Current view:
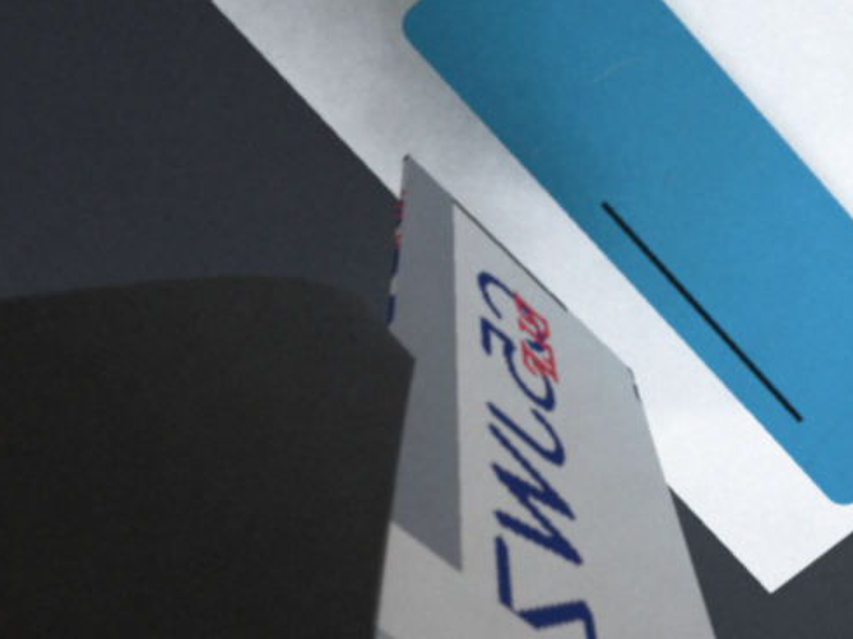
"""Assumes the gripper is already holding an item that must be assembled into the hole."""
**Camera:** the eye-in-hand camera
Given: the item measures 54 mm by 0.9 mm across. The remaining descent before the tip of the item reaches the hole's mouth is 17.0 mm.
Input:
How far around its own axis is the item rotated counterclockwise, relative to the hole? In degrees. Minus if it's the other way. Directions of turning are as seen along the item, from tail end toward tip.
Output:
-2
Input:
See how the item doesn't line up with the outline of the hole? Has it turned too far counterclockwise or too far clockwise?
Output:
clockwise
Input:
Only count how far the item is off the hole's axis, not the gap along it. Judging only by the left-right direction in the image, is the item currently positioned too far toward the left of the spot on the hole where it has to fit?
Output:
Yes
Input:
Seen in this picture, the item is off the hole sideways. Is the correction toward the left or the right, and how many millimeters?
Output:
Toward the right, 28.3 mm
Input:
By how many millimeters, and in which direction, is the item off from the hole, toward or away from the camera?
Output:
18.3 mm toward the camera
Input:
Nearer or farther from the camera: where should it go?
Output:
farther
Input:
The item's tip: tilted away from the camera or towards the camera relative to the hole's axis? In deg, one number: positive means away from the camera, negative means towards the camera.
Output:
-14
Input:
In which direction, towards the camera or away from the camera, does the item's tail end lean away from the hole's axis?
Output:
Away
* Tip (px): (525, 270)
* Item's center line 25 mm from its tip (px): (542, 372)
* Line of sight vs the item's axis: 32 degrees
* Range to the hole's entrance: 16.3 cm
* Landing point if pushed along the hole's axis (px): (530, 237)
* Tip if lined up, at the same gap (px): (719, 355)
